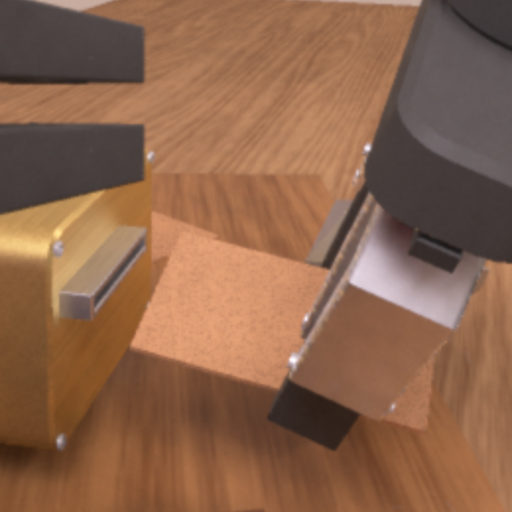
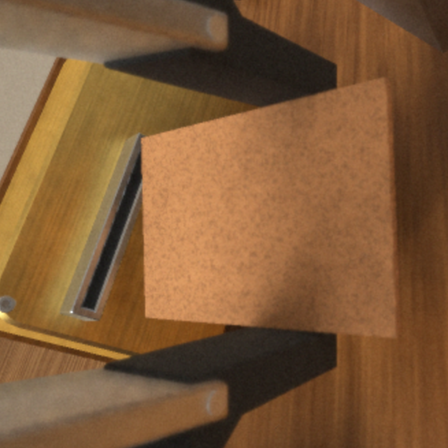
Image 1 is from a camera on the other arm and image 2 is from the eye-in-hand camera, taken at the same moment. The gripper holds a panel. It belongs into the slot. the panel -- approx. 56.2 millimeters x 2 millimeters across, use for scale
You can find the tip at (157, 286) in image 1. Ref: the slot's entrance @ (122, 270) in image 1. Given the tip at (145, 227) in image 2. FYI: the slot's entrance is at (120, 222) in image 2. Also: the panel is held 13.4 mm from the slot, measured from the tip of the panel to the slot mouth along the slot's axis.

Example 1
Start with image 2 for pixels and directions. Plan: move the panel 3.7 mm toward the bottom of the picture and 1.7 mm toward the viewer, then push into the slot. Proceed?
No. That move goes the wrong way. Tilt the panel's back end 6° toward the top of the picture and 7° toward the viewer, pivoting on its tip. Twist it 22° clockwise, as seen from its back end. Move the panel 3.7 mm toward the top of the picture and 1.7 mm toward the viewer. Then push it straight in.

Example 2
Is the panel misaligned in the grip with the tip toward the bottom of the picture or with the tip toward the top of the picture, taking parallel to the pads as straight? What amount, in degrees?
3° down
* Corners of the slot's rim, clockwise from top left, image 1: (145, 236), (145, 246), (94, 310), (94, 299)
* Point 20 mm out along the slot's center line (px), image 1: (176, 277)
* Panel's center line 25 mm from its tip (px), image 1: (225, 305)
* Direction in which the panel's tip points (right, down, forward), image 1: [-0.96, -0.23, 0.18]
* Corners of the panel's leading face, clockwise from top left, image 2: (141, 139), (146, 140), (150, 315), (144, 316)
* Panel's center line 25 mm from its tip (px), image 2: (193, 223)
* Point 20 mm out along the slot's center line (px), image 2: (145, 214)
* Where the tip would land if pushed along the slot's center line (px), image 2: (129, 231)
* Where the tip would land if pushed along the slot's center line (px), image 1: (120, 282)
